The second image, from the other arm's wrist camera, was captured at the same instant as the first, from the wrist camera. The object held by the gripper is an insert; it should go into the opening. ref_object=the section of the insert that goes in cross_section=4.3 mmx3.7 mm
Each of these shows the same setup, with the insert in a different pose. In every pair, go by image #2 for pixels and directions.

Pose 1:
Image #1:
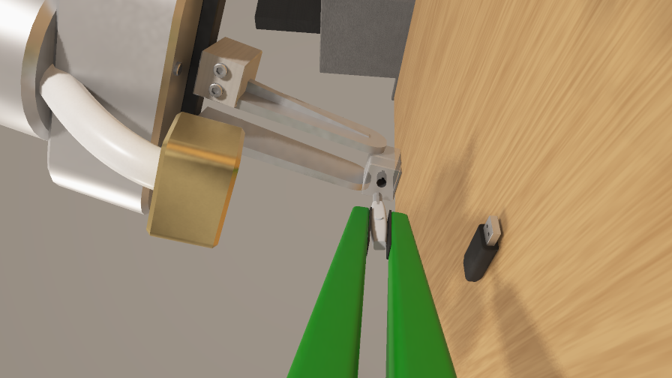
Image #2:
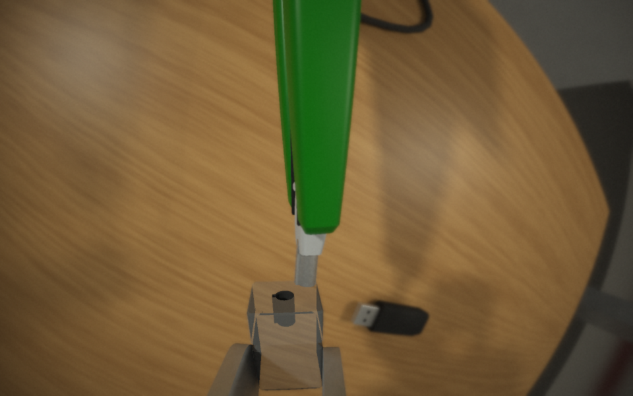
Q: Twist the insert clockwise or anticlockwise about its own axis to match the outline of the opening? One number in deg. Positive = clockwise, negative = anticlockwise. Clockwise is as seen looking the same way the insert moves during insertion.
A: 14
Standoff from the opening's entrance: 2.8 mm

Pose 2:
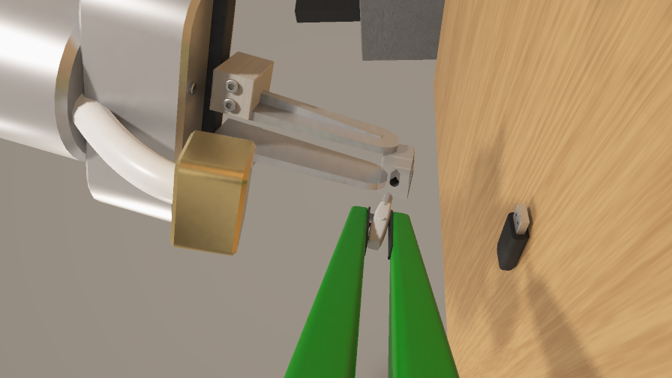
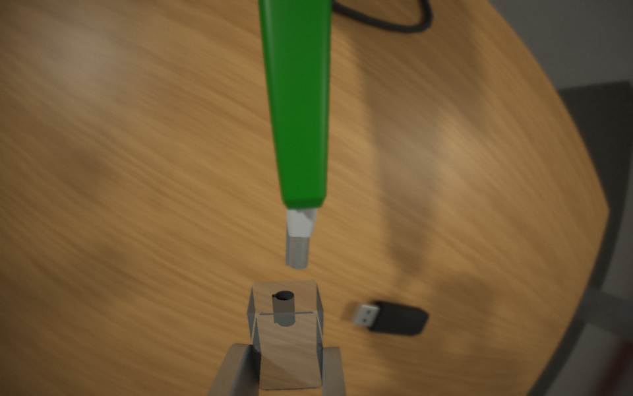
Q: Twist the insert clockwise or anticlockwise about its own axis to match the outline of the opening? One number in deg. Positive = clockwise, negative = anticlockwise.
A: 0
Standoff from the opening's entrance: 7.5 mm
